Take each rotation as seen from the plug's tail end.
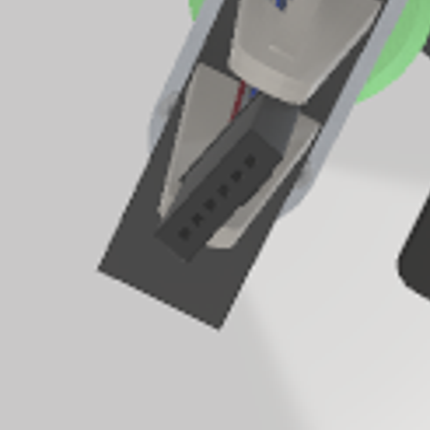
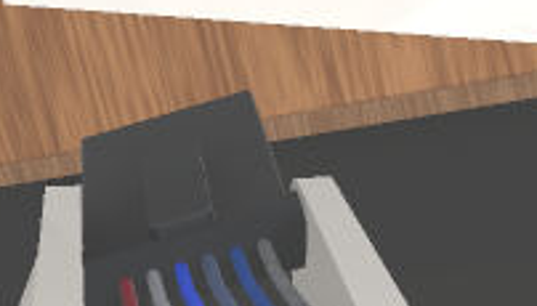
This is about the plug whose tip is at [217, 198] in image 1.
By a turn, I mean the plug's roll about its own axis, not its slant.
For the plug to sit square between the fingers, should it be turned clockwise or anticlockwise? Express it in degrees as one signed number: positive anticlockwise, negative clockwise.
-15.4
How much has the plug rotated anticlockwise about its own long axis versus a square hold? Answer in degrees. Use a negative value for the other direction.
+15.4
